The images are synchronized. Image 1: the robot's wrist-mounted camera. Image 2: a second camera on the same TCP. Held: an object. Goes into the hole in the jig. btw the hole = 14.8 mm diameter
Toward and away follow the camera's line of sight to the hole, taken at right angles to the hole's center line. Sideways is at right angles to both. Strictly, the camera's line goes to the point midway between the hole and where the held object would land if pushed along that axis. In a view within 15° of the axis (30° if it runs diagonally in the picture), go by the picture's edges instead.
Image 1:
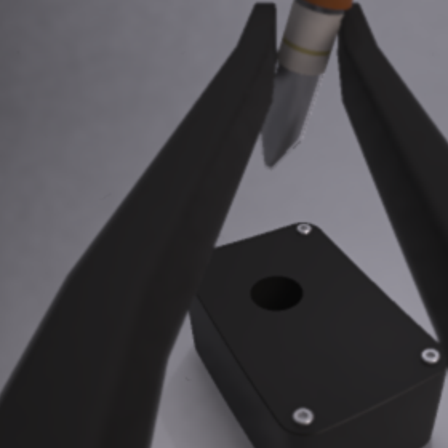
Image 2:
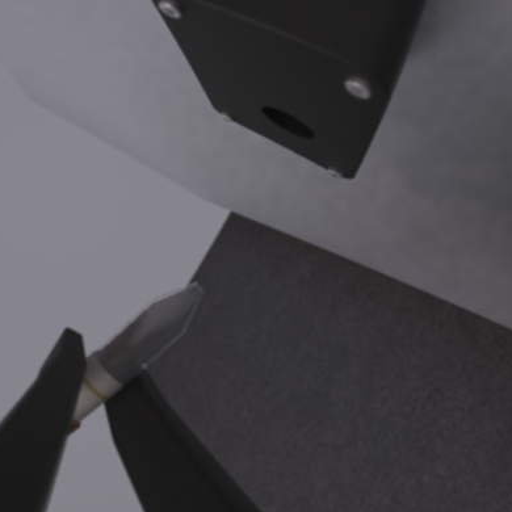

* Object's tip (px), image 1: (268, 166)
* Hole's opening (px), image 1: (276, 293)
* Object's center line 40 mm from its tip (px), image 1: (313, 22)
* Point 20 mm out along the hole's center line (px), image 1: (274, 242)
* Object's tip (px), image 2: (200, 286)
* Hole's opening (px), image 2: (288, 122)
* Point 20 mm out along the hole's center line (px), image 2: (250, 195)
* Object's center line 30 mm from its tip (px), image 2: (109, 368)
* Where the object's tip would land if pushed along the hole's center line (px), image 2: (290, 124)
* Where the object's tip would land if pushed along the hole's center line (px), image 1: (274, 292)
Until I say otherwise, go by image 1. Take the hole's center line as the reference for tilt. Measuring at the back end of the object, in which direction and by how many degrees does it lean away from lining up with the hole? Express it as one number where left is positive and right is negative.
-16.0°
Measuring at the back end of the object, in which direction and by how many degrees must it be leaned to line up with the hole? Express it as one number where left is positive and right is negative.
+16.0°
